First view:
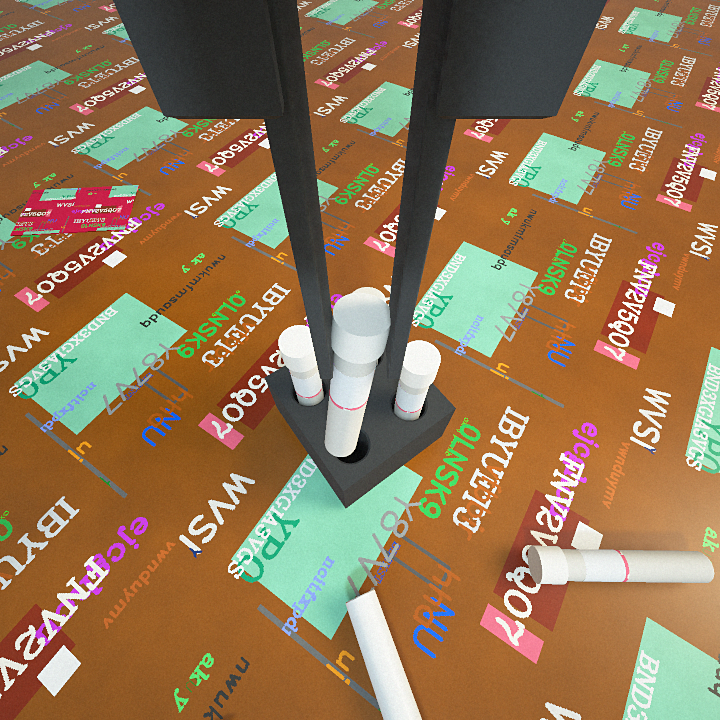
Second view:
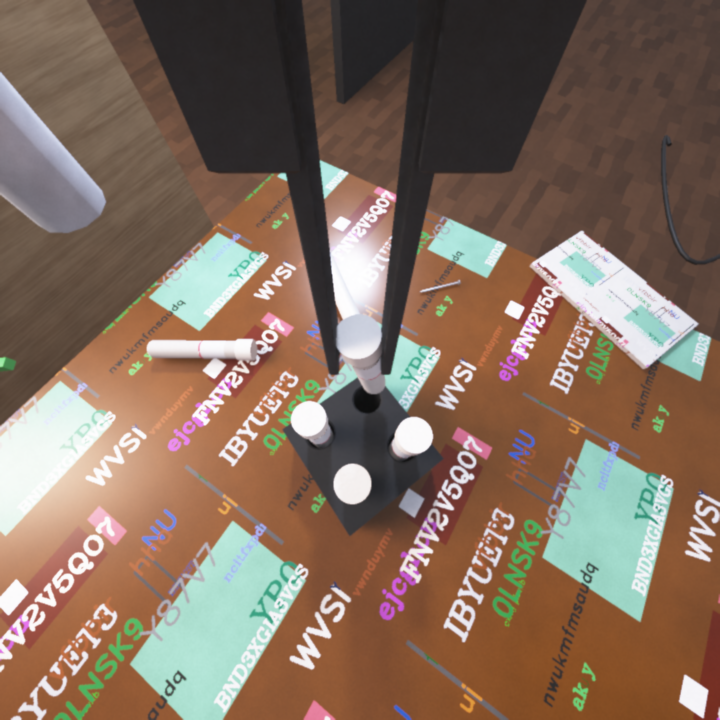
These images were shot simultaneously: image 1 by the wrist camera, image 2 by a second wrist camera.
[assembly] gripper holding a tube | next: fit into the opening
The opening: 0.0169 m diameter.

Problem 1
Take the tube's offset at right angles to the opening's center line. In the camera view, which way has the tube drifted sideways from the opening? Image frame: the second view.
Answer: To the right
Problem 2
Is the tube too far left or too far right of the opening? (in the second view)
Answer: right
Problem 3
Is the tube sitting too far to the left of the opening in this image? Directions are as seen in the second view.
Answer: No
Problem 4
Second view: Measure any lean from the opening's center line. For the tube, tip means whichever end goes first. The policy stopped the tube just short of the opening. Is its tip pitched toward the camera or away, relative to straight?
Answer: Its tip is pitched away from the camera.
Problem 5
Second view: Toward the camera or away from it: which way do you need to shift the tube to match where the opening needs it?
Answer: Toward
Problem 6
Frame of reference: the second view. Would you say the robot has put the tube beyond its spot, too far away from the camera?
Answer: Yes
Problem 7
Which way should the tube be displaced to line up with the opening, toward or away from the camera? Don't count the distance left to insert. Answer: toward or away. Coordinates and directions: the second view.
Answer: toward
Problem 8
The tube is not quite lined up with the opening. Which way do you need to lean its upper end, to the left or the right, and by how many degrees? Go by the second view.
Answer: To the right, 5.7°
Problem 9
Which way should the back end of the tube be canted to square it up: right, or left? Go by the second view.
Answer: It should be canted right.
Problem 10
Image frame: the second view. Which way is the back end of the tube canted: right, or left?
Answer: It's canted left.
